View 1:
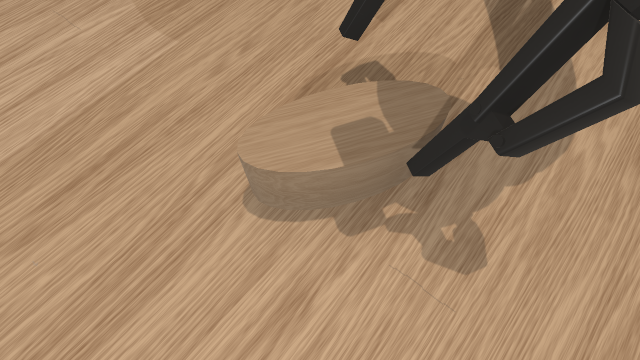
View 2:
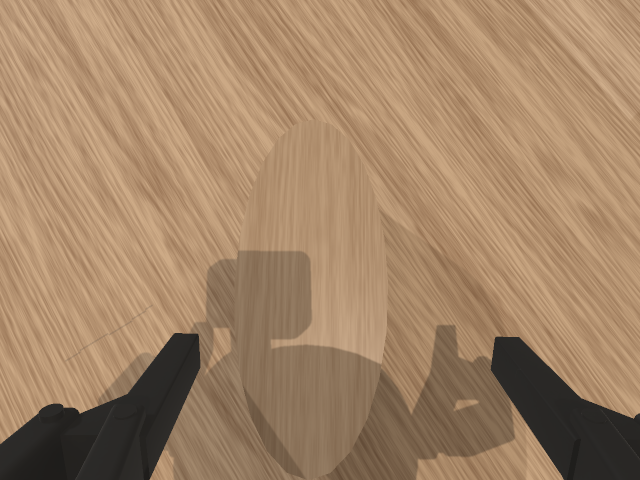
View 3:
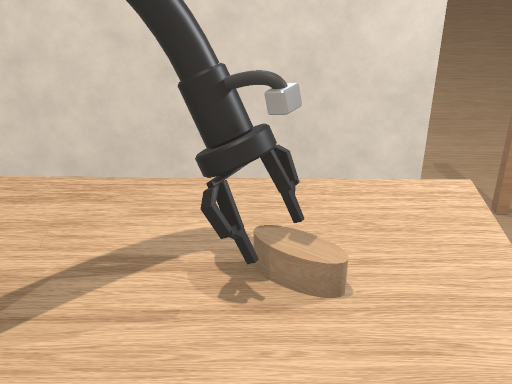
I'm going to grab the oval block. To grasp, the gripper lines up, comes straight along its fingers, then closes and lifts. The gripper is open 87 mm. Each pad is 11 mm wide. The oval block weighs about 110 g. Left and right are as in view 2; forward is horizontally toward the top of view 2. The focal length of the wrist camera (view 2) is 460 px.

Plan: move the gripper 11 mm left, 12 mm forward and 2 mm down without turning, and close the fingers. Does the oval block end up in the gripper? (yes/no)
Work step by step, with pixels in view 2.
Open fingertips: (167, 310) and (450, 313)
Their height above the table: 43 mm
Way in: clear.
The fingers overlap it by 4 mm from their tips.
Width at the pads: 46 mm
Once gripped, the pads press on it about 5° from head-on.
Weight: about 110 g
Center of mass: (311, 291)
The pads can hold that.
Answer: yes

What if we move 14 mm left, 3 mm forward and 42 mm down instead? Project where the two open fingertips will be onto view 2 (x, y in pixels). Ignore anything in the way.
(190, 344) and (415, 347)

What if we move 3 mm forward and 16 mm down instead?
(211, 342) and (473, 345)

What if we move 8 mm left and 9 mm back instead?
(169, 381) and (467, 384)
